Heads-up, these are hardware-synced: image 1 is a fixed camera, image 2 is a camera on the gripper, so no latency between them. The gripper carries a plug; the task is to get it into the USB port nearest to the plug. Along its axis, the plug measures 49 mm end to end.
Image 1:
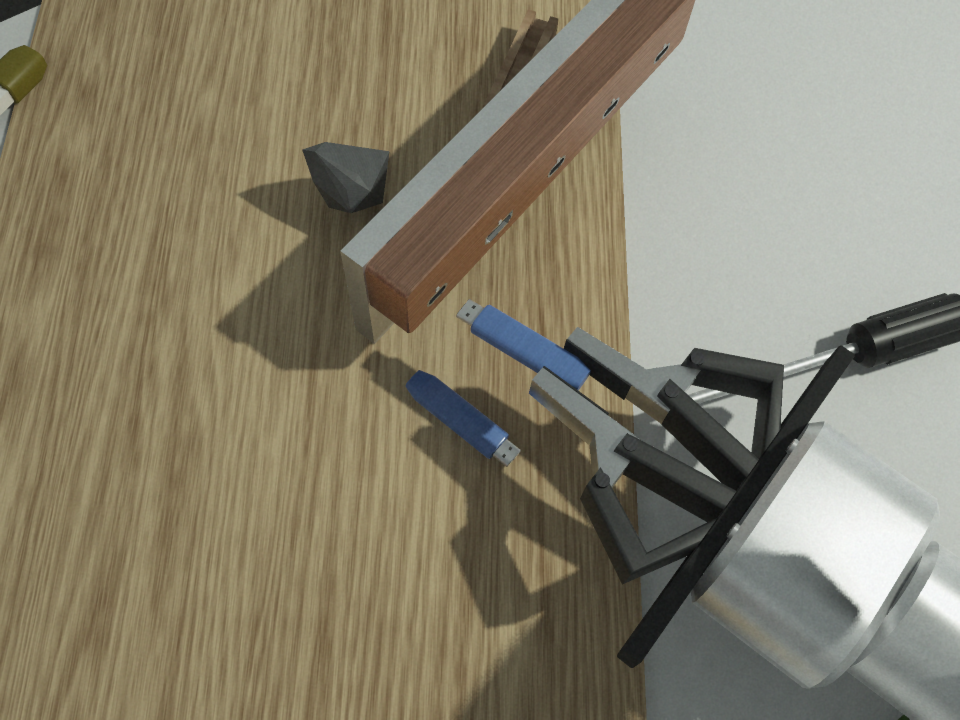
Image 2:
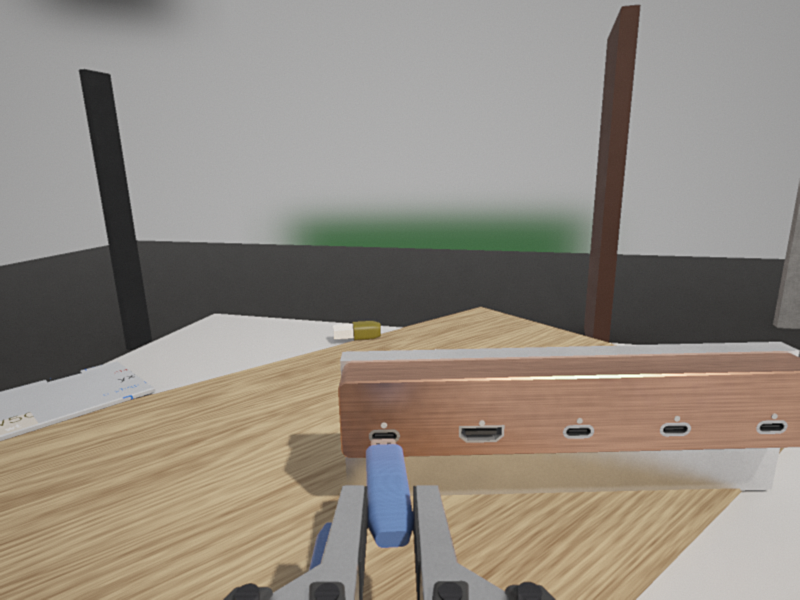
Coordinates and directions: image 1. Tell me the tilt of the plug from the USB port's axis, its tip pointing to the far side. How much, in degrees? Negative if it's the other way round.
1
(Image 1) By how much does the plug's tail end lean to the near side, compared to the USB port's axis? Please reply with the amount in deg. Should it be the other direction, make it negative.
1
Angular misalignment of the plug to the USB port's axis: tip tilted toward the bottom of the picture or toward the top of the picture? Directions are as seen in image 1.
Down
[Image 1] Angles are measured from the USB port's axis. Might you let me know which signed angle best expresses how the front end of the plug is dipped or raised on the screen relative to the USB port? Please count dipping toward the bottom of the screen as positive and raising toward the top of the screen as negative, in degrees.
+5°
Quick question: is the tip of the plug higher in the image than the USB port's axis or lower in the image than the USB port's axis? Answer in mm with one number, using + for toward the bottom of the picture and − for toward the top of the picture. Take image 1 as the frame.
-2
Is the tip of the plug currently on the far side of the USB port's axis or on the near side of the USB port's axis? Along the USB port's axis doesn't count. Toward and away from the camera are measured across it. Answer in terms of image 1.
Near side
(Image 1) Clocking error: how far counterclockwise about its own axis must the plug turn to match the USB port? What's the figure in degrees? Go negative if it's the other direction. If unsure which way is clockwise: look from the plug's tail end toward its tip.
1
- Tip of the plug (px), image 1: [462, 307]
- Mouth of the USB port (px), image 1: [437, 294]
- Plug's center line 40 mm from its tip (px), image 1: [561, 367]
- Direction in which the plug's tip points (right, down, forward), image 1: [-0.82, -0.51, 0.25]
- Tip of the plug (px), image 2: [383, 442]
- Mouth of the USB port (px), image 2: [384, 436]
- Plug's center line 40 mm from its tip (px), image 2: [390, 516]
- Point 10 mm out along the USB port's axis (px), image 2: [383, 451]
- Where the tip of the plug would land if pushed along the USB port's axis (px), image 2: [383, 425]
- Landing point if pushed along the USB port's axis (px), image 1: [436, 289]
